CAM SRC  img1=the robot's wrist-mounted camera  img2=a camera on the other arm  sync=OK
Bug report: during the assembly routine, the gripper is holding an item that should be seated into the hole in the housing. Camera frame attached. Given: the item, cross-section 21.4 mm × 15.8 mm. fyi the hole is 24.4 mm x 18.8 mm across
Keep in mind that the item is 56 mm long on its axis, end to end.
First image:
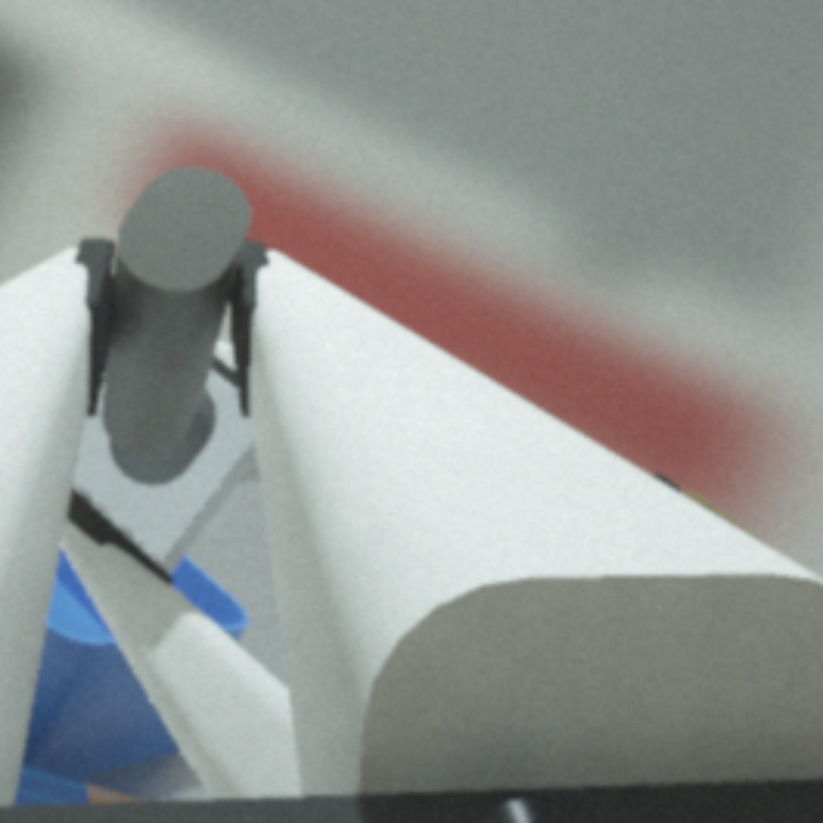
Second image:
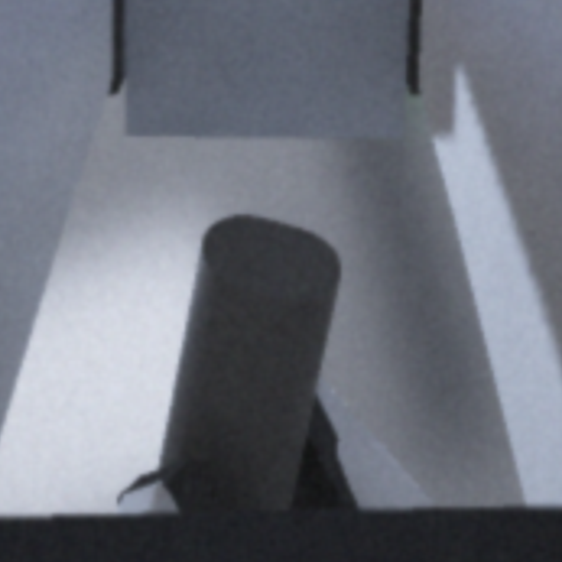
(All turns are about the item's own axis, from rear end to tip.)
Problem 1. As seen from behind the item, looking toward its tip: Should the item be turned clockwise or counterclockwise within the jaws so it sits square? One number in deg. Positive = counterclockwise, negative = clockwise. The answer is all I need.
27
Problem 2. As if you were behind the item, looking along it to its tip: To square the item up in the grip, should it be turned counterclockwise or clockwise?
counterclockwise
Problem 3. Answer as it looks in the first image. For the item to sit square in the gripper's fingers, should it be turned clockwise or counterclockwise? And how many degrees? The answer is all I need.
counterclockwise, 27°
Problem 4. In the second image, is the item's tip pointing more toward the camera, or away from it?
toward
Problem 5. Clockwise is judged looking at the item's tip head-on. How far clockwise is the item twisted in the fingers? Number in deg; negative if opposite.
-27
